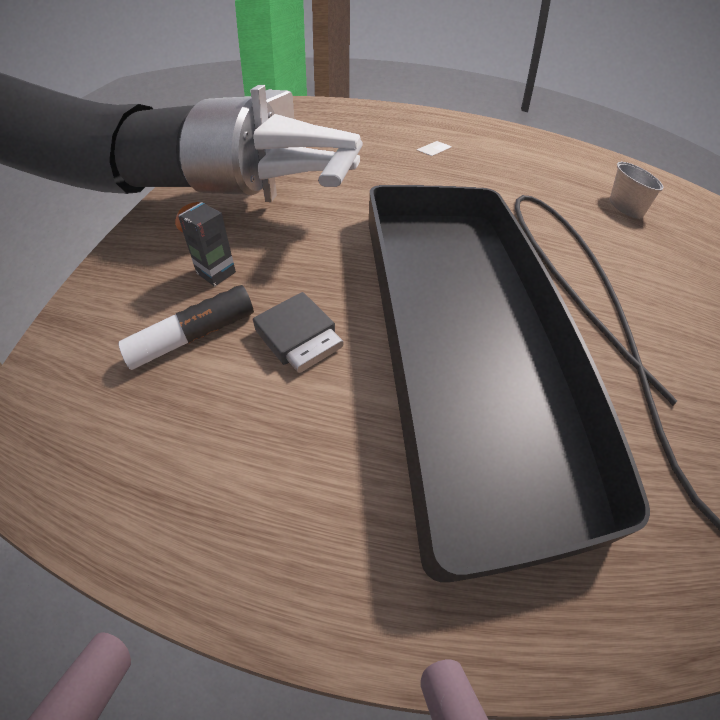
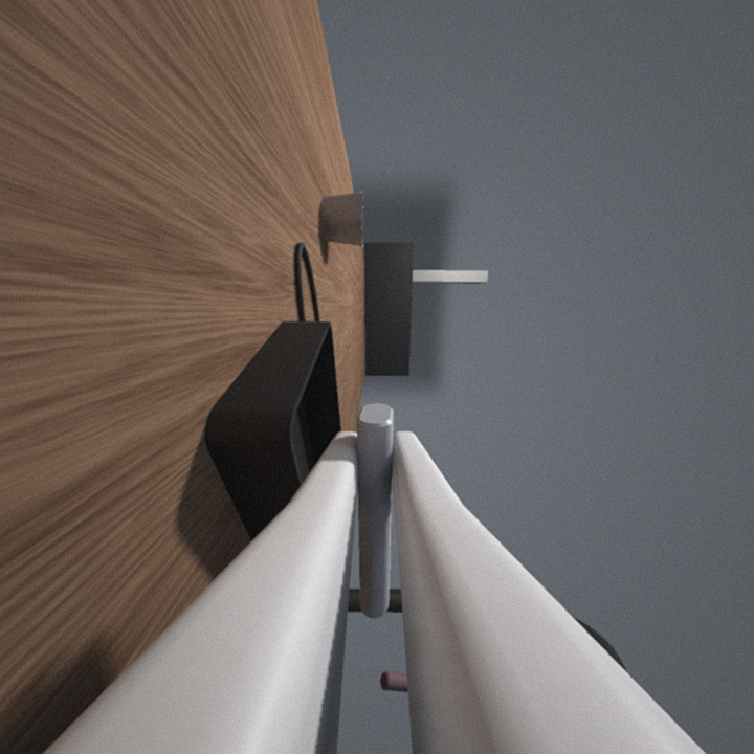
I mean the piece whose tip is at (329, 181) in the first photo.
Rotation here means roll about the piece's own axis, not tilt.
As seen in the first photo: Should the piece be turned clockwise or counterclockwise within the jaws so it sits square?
clockwise

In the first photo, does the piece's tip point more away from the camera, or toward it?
toward

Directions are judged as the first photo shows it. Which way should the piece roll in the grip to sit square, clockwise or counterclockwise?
clockwise
